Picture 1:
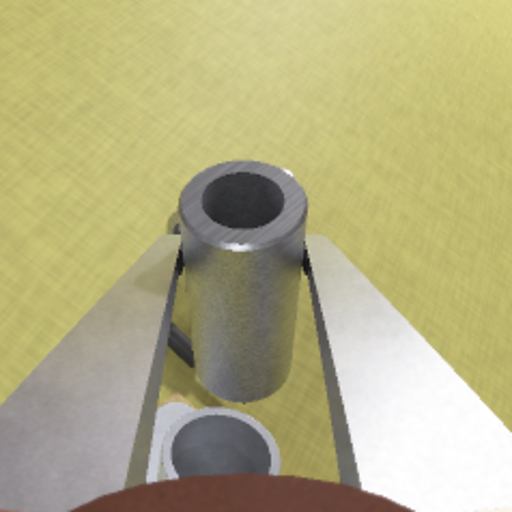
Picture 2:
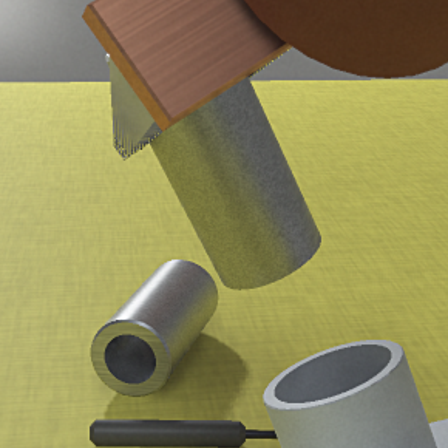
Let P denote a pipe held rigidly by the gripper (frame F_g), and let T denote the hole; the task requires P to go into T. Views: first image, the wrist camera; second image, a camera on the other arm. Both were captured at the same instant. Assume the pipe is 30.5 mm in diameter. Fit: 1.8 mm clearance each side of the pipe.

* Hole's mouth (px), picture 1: (221, 455)
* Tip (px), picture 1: (243, 360)
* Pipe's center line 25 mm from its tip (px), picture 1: (243, 312)
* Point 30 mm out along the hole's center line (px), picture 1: (235, 403)
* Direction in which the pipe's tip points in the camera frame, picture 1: [0.00, 0.67, 0.74]
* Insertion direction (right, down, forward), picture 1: [-0.17, 0.76, 0.63]
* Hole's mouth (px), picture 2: (332, 372)
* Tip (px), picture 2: (270, 257)
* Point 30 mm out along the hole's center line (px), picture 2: (295, 273)
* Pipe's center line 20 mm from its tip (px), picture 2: (241, 196)
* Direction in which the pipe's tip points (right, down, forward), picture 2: [0.38, 0.79, 0.48]
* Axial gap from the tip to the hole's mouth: 33.0 mm
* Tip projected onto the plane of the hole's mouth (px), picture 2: (310, 362)
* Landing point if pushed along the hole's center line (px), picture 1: (227, 419)
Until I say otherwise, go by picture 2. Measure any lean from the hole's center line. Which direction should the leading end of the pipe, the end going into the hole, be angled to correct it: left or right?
left
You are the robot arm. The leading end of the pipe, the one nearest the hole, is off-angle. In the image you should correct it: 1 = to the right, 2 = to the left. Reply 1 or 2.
2
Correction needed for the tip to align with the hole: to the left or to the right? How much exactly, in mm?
4.9 mm right
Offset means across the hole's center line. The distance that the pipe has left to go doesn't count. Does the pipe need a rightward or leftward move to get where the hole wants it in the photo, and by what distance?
Rightward, 4.9 mm
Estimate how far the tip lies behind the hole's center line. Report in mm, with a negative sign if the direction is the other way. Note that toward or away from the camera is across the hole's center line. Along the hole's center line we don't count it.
+14.4
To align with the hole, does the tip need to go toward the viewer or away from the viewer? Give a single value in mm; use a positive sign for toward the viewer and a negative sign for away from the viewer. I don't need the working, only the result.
+14.4
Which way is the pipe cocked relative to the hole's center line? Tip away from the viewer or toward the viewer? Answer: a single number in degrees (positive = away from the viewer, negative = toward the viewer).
+11
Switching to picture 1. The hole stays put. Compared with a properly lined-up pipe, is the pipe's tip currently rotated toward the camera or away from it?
The tip is rotated 10° away from the camera.
